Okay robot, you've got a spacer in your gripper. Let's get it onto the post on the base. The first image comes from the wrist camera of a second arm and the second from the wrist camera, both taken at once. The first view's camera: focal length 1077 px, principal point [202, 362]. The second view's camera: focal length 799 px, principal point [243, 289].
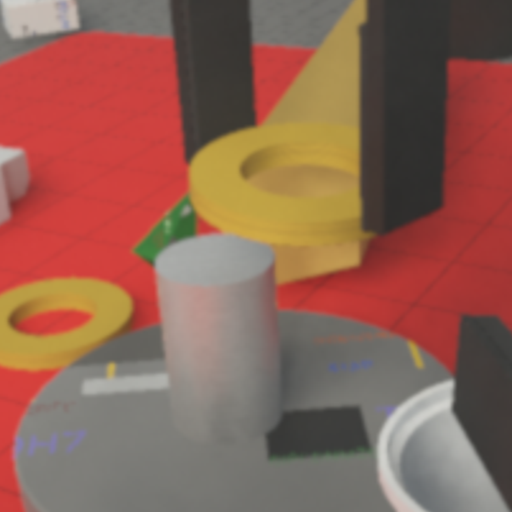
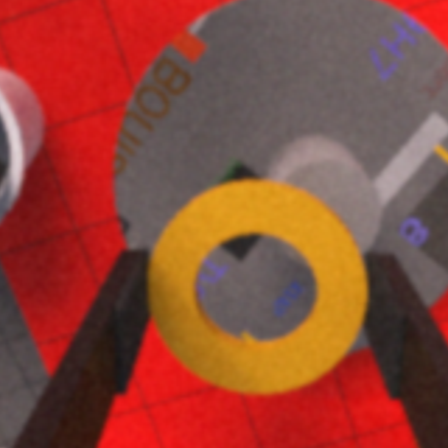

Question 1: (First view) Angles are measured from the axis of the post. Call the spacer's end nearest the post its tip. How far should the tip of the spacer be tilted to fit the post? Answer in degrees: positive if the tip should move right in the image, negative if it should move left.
+2.6°
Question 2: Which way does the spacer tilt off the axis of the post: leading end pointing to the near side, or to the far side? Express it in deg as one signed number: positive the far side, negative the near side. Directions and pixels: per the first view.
+4.2
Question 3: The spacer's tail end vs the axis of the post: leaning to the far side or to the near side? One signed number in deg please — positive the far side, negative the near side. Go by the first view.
-4.2
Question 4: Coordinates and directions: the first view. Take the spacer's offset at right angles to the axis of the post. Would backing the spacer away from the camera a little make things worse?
No
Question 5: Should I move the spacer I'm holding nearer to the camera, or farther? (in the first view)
I should move it farther.
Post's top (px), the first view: [214, 258]
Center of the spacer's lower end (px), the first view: [304, 191]
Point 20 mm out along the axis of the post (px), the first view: [205, 144]
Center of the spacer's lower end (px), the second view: [257, 285]
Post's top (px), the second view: [326, 215]
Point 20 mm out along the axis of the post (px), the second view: [337, 245]
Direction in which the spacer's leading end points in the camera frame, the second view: [0.09, -0.31, 0.95]
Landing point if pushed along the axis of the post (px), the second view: [256, 265]
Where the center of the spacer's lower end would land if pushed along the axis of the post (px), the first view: [307, 261]
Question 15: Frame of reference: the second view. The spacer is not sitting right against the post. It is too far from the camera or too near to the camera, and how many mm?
Too far from the camera, by 6.7 mm.
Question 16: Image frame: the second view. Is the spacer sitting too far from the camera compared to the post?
Yes
